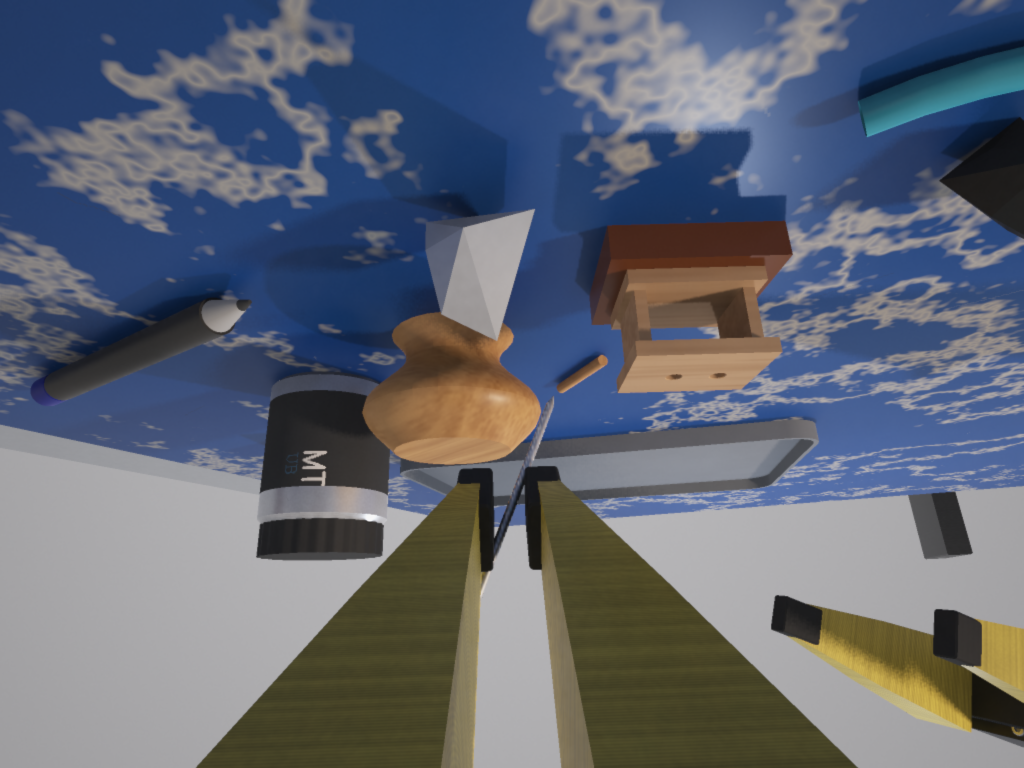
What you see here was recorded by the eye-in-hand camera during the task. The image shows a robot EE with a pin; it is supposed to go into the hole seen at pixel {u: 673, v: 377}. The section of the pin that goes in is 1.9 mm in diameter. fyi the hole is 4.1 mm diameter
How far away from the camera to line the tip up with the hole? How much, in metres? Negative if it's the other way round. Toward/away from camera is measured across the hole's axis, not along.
0.0140
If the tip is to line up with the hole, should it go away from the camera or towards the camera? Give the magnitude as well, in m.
Away, 0.0140 m
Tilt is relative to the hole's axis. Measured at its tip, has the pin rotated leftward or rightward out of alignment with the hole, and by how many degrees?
Rightward, 18°
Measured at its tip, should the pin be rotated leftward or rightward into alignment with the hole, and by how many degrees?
Leftward, 18°
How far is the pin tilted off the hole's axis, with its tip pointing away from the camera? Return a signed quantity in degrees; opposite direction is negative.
20
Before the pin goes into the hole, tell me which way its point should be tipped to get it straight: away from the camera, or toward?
Toward
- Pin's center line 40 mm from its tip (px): [496, 545]
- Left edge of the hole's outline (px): [665, 378]
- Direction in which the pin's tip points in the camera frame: [0.33, -0.76, 0.55]
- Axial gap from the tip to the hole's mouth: 0.0068 m
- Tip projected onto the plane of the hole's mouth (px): [551, 370]
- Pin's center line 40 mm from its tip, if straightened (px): [563, 566]
